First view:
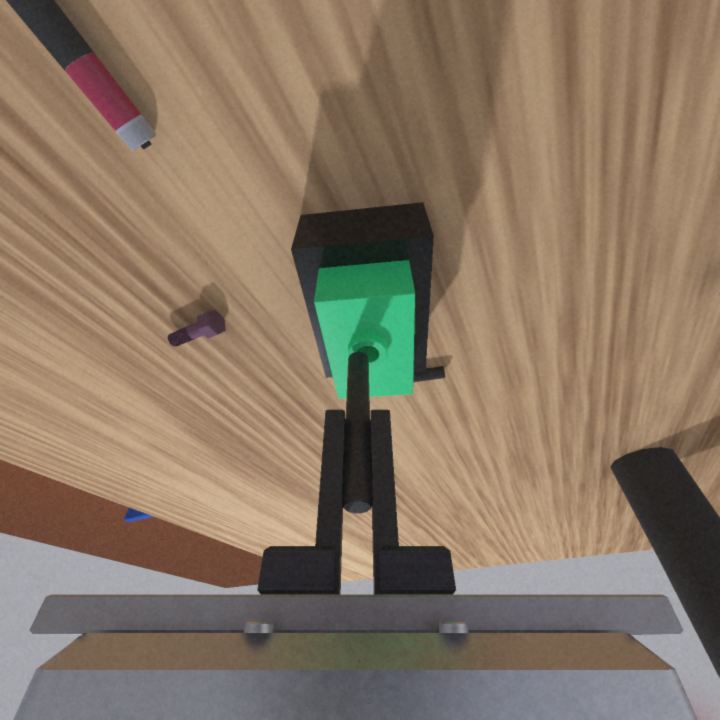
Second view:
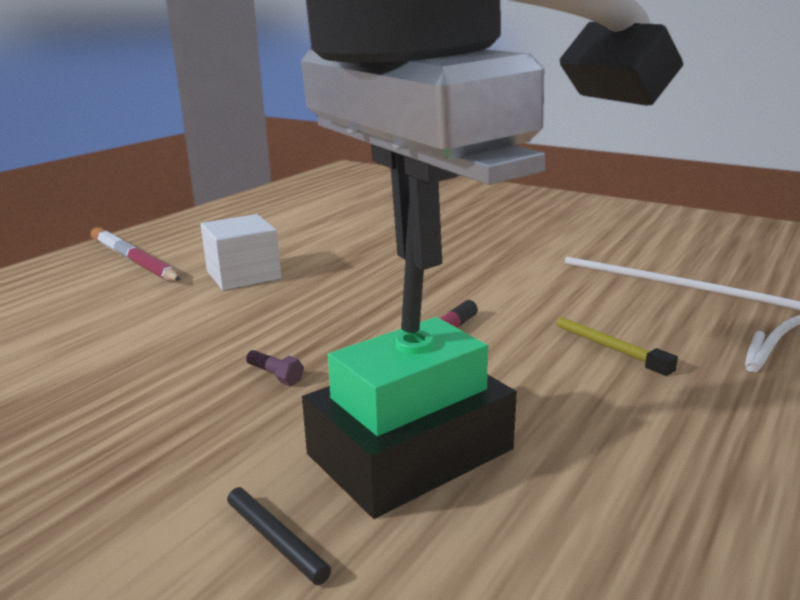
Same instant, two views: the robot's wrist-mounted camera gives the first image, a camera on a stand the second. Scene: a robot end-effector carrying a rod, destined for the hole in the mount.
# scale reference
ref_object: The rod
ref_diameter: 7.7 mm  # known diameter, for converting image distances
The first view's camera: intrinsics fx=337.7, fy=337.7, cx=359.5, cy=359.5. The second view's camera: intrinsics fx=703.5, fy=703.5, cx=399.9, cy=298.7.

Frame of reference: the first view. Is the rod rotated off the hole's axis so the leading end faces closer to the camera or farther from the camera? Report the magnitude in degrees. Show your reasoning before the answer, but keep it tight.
If it were straight, the rod would be seen about 47° from end-on
It's seen about 41° from end-on
Its back end leans 47 - 41 = 6° closer to the camera, so its leading end points farther from the camera
=> Farther, 6 degrees
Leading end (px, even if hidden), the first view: (358, 358)
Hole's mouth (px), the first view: (367, 354)
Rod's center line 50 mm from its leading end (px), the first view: (357, 484)
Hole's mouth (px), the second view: (414, 337)
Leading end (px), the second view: (410, 329)
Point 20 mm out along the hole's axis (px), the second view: (414, 292)
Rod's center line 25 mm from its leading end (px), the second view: (414, 271)
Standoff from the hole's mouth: 2.2 mm
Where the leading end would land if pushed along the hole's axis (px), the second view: (410, 334)
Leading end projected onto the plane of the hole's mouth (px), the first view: (358, 354)
